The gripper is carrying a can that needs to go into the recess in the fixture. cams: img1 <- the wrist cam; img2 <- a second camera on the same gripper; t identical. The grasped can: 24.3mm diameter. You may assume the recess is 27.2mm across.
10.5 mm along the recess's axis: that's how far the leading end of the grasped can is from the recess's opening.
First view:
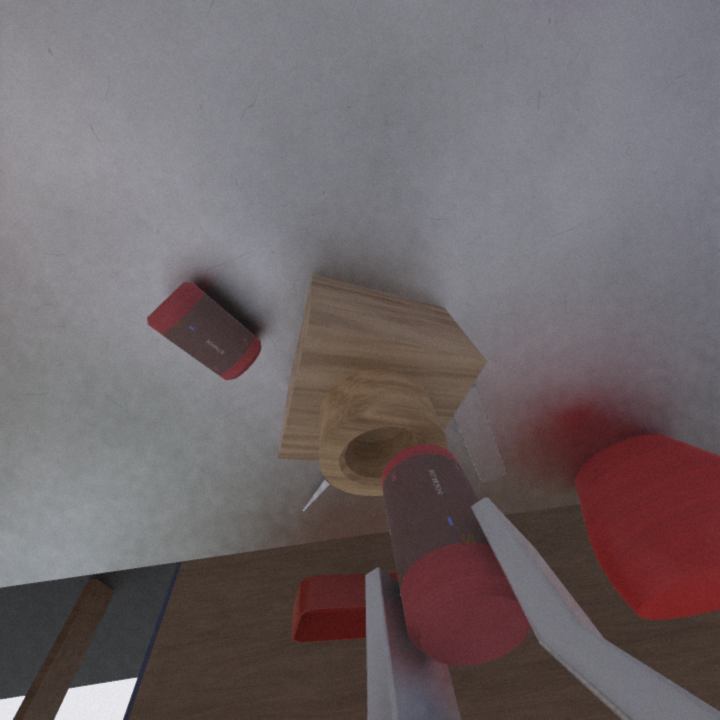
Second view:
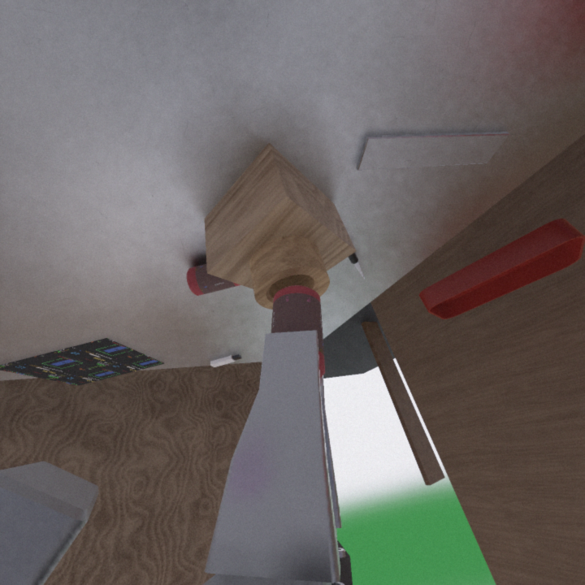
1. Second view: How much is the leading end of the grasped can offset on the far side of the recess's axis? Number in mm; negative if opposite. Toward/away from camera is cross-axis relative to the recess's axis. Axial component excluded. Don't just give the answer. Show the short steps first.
The second view: leading end at (296, 297), recess at (292, 291)
The first view: leading end at (419, 473), recess at (384, 458)
Let g be the gap along the axis, d the offset away from the second view's camera, and s the offset to the right in the second view
s ≈ 1.3 mm
In the second view it looks 3.7 mm out along the axis: 0.86 g + 0.51 d = 3.7
In the first view it looks 9.7 mm across the axis (right is positive): -0.88 d + 0.48 s = 9.7
Solving: g = 10.4 mm, d = -10.3 mm
So: -10.3
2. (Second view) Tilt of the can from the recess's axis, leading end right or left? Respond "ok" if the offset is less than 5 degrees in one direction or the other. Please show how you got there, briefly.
Leading end at (296, 297)
10 mm back along its center line: (296, 313)
If it were straight, that would be at (301, 314)
The difference has a component of 4.3 px left
At about 2.0 px/mm, that's 4.3 / 2.0 = 2.2 mm
Its back end leans asin(2.2 / 10) = 13° that way, so its leading end points right
So: Right
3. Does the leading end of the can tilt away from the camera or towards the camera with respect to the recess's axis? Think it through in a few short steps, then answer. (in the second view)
If it were straight, the can would be seen about 61° from end-on
It's seen about 55° from end-on
Its back end leans 61 - 55 = 6° towards the camera, so its leading end points away from the camera
So: Away
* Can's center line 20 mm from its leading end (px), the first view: (439, 529)
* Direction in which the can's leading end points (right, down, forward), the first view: [-0.06, -0.35, 0.94]
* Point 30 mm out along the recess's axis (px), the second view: (305, 339)
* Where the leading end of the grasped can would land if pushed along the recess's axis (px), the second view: (292, 281)
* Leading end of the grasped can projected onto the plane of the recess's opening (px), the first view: (411, 446)
